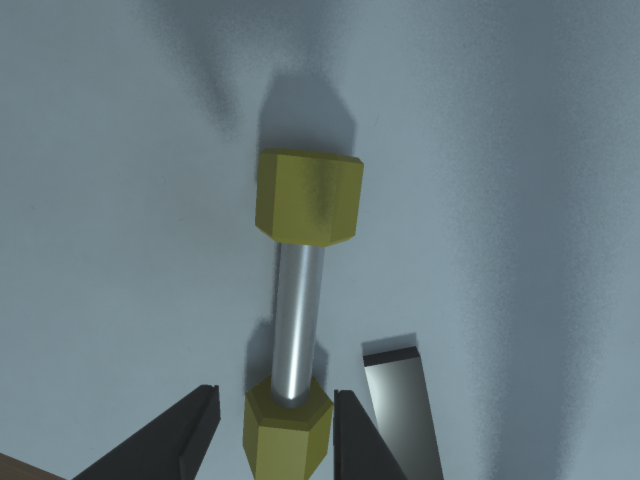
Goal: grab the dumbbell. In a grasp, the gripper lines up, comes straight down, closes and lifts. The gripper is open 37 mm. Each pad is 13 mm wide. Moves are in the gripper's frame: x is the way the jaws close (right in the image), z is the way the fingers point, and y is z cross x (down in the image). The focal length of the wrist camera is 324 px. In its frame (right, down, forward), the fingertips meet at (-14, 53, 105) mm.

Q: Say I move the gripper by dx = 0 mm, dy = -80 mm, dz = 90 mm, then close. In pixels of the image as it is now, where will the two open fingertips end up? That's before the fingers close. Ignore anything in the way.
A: (267, 157) and (335, 158)

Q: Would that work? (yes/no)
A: no
